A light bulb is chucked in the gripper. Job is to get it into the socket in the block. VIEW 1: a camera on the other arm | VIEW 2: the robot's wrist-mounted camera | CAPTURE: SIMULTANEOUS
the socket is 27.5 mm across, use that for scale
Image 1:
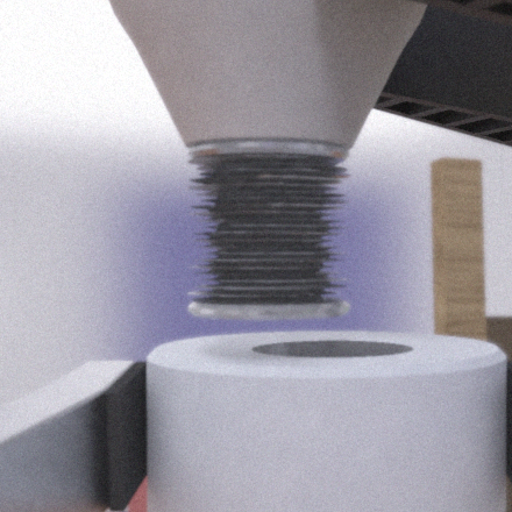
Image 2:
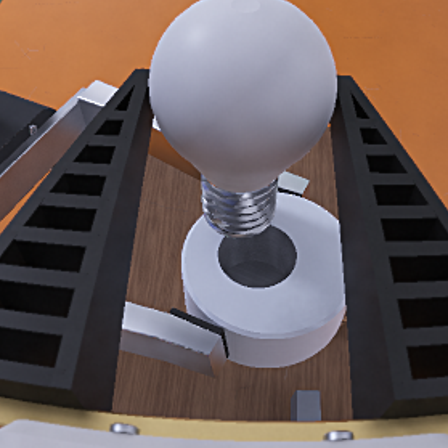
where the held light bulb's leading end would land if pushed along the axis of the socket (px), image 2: (238, 221)
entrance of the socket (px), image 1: (332, 348)
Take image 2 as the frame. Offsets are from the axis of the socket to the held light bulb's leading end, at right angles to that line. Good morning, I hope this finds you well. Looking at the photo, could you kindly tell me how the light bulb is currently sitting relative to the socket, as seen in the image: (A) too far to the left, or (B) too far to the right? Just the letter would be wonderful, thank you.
A
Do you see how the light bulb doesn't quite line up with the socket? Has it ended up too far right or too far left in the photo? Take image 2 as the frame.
It's ended up too far left.
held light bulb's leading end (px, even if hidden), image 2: (238, 210)
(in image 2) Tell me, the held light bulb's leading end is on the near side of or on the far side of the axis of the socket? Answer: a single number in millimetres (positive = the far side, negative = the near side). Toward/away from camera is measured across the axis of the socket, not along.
14
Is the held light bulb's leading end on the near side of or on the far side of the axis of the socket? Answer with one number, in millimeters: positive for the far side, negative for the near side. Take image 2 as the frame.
14
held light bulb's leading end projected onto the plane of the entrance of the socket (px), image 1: (269, 356)
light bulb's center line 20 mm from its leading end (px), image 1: (269, 185)
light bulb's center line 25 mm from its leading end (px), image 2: (240, 163)
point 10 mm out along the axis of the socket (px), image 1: (332, 289)
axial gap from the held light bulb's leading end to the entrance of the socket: 7 mm
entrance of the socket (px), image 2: (257, 254)
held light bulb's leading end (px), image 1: (269, 314)
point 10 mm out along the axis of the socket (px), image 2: (258, 238)
